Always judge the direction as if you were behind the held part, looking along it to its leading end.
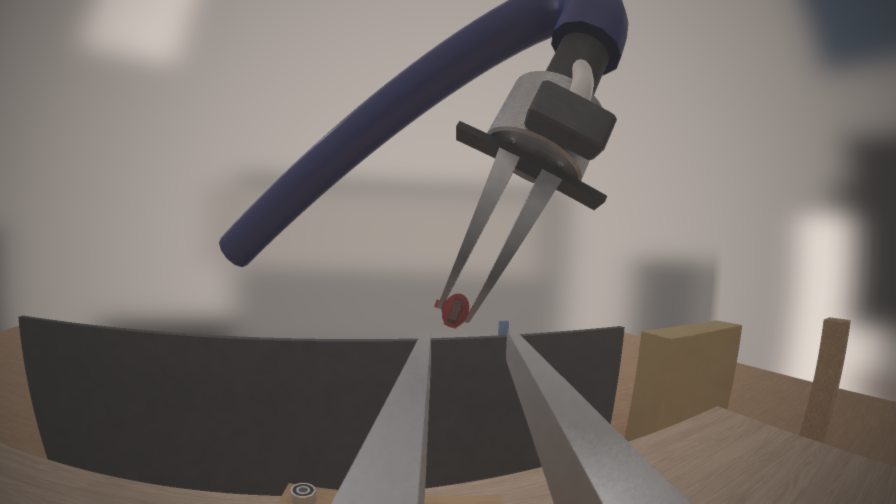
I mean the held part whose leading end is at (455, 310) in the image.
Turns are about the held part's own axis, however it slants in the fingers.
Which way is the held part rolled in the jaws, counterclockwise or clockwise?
Clockwise
